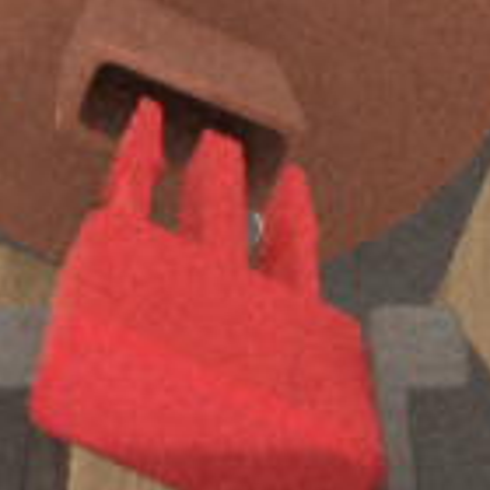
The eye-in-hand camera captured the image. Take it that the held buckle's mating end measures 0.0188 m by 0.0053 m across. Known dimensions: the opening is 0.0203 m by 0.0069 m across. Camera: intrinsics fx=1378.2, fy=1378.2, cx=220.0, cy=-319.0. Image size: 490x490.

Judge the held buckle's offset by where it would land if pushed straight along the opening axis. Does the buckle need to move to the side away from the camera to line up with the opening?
No

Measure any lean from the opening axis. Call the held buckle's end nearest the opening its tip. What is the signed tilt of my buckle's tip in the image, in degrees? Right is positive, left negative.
5.5°

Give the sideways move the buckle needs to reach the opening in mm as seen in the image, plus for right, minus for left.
-2 mm

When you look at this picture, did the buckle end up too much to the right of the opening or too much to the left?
right

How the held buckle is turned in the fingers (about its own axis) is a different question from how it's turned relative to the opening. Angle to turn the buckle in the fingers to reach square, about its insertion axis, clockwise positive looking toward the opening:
-25.6°

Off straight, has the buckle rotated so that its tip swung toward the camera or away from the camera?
Toward the camera

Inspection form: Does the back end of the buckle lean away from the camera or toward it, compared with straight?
The back end leans 4.0° away from the camera.

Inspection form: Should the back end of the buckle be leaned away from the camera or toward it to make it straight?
The back end should be leaned 4.0° toward the camera.
